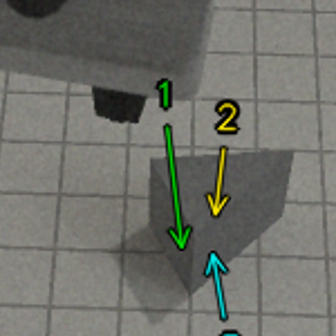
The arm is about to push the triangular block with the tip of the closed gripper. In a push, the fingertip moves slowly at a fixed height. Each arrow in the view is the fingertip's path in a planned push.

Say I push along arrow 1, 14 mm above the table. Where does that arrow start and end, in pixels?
From (167, 126) to (181, 247)

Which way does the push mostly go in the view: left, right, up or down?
down

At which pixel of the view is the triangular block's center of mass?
(210, 213)

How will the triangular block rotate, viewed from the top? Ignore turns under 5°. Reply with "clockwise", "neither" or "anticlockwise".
anticlockwise
